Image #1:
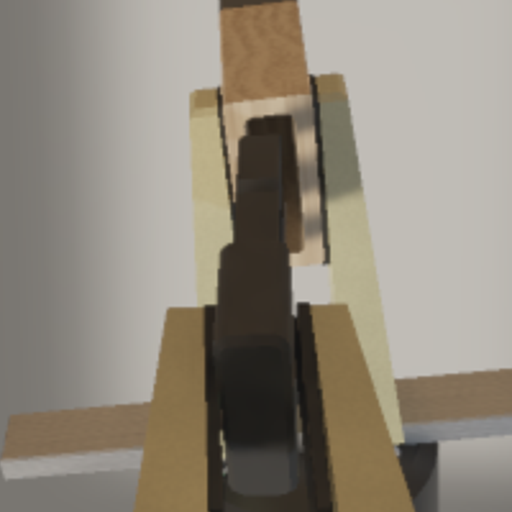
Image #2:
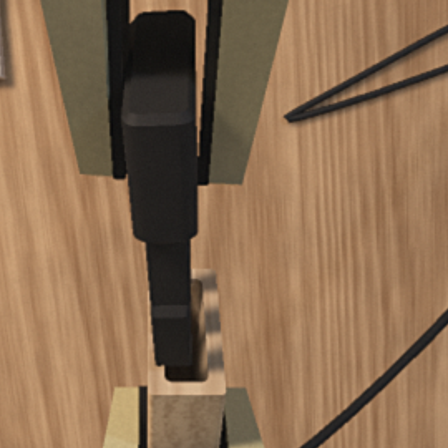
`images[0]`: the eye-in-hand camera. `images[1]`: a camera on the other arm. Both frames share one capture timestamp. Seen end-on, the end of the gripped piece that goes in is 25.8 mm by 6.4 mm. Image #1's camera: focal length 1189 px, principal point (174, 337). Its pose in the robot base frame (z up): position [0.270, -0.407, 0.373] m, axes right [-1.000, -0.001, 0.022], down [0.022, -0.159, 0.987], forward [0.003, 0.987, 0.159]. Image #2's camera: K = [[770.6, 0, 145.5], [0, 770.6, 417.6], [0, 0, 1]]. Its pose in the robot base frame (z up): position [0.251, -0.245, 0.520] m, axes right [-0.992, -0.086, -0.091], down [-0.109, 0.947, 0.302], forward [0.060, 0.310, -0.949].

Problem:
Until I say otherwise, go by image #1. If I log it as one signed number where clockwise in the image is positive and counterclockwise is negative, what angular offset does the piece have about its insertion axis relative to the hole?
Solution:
2°
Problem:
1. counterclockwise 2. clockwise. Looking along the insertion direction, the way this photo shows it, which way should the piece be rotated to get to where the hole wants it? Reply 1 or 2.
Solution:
1
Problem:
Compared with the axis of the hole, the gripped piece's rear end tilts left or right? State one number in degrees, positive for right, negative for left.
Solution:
-4
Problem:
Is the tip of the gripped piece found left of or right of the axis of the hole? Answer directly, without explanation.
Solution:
left
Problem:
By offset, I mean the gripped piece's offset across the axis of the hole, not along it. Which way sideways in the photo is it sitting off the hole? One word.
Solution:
left
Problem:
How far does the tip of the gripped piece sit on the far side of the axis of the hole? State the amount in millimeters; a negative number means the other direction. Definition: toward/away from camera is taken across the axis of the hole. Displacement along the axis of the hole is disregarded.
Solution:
0
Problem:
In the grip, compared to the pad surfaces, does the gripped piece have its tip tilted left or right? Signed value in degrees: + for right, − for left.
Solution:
4
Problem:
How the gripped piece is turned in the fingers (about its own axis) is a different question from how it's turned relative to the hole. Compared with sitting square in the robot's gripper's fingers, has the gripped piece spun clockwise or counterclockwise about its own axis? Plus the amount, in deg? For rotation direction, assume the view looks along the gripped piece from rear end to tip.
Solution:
4° counterclockwise
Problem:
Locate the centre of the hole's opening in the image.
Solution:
(275, 188)
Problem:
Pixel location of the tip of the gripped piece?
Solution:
(264, 197)
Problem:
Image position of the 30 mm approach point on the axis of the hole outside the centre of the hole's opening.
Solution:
(287, 314)
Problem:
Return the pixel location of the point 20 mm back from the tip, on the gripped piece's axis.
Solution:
(261, 280)
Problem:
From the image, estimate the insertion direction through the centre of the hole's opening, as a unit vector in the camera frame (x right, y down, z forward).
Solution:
[0.01, -0.68, 0.73]
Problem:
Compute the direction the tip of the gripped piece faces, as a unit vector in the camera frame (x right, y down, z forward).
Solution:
[0.07, -0.68, 0.73]
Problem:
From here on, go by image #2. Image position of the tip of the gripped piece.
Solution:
(174, 318)
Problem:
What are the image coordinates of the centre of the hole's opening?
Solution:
(184, 327)
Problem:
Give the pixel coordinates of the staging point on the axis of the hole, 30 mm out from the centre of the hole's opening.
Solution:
(191, 188)
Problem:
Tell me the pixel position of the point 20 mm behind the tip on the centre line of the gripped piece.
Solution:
(169, 230)
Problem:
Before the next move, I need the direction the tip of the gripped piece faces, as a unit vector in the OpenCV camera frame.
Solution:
[0.07, 0.62, 0.78]
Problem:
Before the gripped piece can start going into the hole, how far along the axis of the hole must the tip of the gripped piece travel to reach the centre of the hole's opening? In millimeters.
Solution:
2 mm
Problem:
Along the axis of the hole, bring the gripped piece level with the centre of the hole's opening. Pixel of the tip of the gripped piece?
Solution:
(173, 327)
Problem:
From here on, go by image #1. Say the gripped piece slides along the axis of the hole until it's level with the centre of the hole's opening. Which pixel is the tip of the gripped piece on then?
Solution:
(263, 189)
